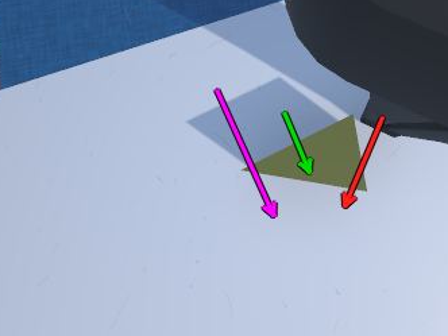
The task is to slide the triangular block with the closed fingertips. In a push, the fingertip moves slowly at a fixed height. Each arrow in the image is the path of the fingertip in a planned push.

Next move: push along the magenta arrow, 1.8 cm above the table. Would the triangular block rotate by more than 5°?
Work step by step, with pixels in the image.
The push goes from (217, 90) to (273, 215).
In the image, it goes mostly down.
The center of mass is at (318, 158).
The push's line passes left of the center of mass.
Pushing down, left of the center of mass, turns it counterclockwise.
Answer: Yes
